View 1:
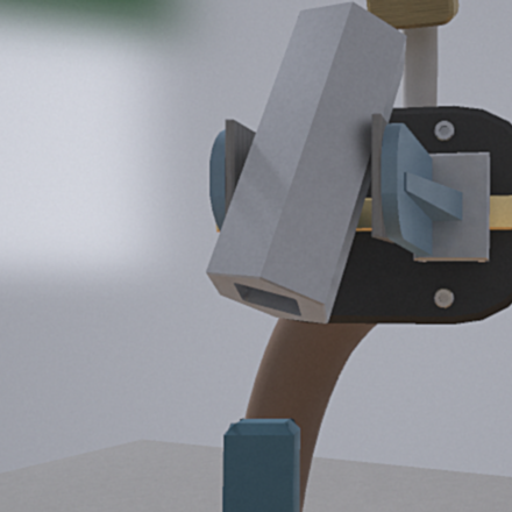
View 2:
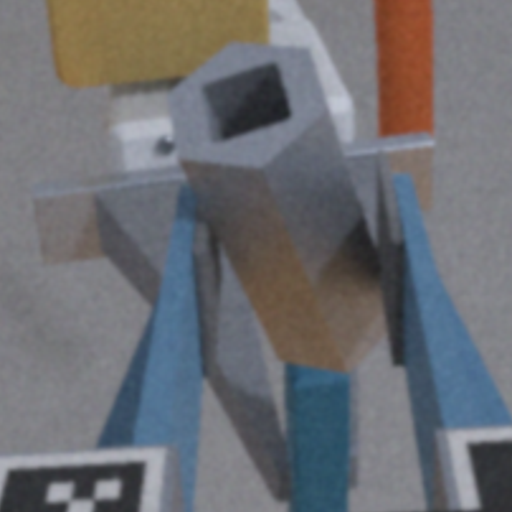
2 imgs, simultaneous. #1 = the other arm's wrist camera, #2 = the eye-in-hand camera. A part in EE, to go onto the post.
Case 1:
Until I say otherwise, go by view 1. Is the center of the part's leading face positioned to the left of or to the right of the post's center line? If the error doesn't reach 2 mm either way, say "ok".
ok
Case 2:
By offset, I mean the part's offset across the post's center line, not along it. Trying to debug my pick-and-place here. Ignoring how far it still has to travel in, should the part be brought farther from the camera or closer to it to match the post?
Closer
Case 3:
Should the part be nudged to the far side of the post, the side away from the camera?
No
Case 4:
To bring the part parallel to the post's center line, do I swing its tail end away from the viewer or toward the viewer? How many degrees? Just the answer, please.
Toward, 10 deg
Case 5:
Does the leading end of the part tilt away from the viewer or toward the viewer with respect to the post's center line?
Toward
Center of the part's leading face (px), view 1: [268, 300]
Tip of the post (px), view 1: [263, 420]
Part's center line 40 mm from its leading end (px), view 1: [340, 82]
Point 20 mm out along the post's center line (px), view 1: [265, 278]
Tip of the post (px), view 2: [315, 356]
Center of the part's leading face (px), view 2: [331, 311]
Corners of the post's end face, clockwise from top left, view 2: [287, 342], [334, 335], [345, 370], [296, 378]
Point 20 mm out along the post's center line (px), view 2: [315, 261]
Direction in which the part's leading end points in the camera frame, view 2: [0.21, 0.69, 0.69]
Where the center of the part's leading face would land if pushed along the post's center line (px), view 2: [331, 396]
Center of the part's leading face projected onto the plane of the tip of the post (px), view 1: [267, 415]
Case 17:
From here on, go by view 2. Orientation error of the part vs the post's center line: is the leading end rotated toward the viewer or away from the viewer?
Away
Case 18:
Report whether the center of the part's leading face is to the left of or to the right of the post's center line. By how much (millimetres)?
Right, 2.5 mm
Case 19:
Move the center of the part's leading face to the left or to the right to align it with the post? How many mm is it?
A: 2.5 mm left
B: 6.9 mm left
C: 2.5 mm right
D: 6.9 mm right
A
